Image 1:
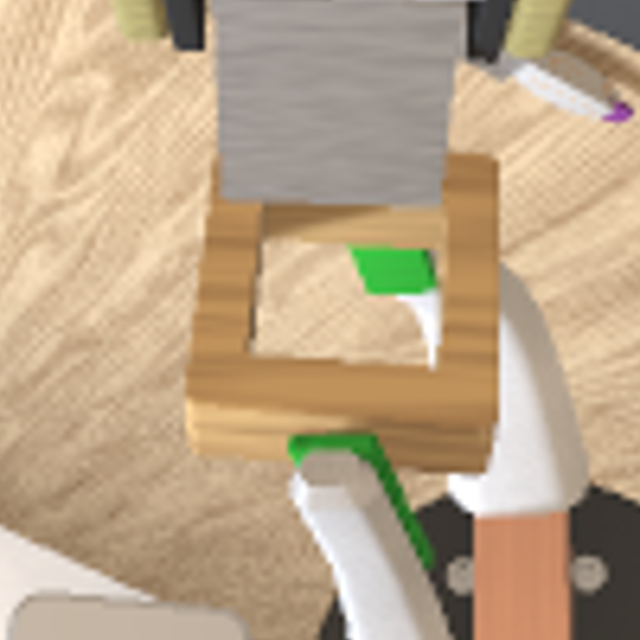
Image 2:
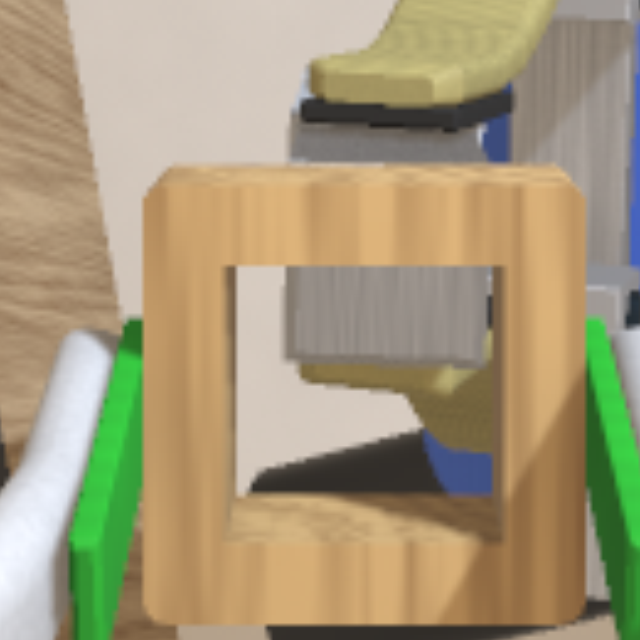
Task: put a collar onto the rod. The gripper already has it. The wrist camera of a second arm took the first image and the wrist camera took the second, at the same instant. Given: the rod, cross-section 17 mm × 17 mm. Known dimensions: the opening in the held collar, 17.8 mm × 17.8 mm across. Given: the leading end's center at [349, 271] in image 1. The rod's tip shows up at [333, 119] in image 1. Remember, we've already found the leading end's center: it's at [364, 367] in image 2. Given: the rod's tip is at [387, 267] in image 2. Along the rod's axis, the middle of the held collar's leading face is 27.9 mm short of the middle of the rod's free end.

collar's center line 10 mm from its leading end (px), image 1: [346, 322]
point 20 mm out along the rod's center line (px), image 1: [328, 244]
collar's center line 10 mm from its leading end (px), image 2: [364, 403]
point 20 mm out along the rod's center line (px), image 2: [390, 315]
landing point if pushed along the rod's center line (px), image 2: [364, 290]
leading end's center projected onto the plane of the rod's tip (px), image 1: [358, 102]

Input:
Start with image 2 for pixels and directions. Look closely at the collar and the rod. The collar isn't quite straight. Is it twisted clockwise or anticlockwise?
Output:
anticlockwise

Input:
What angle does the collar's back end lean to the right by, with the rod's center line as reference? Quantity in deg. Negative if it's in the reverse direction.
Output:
0

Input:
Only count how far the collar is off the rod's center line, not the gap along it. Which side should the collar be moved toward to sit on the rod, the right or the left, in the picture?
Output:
right

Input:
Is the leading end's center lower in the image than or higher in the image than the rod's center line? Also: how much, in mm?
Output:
lower, 2.0 mm

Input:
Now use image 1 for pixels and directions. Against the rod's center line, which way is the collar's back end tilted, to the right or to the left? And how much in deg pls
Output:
0°
